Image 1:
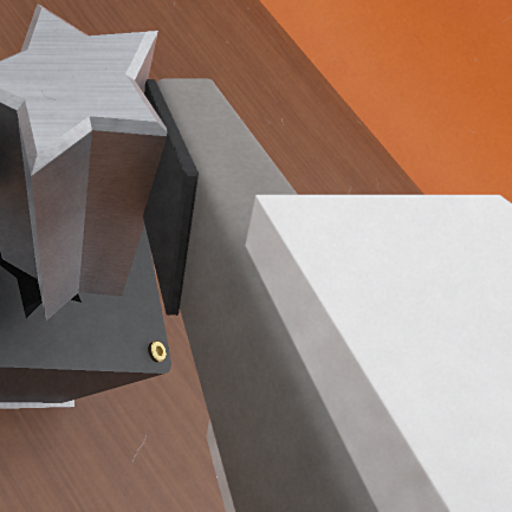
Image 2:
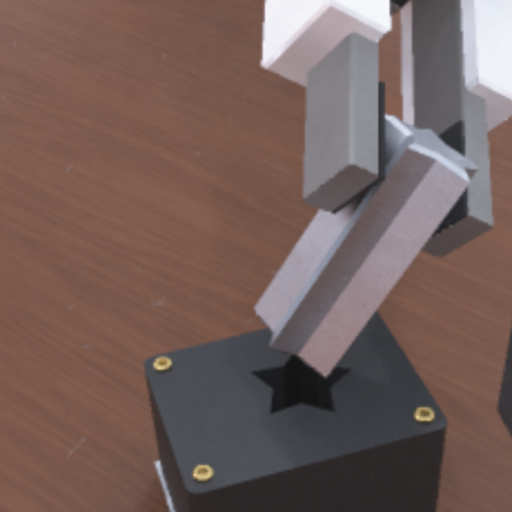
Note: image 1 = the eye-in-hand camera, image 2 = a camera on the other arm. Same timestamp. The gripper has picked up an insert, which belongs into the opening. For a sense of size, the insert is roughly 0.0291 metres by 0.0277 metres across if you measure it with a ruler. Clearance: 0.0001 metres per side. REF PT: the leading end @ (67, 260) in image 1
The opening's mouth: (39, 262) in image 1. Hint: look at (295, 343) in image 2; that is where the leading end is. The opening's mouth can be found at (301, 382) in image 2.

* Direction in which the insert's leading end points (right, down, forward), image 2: [-0.47, 0.74, 0.49]
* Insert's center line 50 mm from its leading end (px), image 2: (396, 199)
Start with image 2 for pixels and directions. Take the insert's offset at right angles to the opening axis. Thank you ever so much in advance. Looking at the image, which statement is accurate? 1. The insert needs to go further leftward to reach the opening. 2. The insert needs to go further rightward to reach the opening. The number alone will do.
2
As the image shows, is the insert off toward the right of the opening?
No
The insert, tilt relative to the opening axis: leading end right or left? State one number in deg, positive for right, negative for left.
-33
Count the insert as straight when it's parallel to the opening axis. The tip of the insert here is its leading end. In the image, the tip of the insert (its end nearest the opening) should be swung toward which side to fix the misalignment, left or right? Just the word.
right
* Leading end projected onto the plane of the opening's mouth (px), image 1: (40, 277)
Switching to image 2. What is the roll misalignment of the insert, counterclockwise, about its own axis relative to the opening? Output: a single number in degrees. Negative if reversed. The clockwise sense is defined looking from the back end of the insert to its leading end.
-5
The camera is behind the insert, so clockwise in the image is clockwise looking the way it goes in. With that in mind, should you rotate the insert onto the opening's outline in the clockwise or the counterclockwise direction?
Rotate it in the counterclockwise direction.
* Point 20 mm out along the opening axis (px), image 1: (85, 233)
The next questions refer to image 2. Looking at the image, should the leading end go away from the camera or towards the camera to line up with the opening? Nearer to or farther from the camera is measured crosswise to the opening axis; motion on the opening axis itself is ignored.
Towards
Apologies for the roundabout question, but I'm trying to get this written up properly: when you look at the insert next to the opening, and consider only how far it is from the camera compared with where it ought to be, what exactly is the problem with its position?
It's too far from the camera
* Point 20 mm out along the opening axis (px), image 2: (300, 330)
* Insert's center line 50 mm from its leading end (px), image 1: (69, 145)
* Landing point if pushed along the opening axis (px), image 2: (296, 373)
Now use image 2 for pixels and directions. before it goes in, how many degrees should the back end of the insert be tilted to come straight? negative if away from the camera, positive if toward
+13°
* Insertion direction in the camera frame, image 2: [0.10, 0.73, 0.68]
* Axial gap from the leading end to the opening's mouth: 11.9 mm
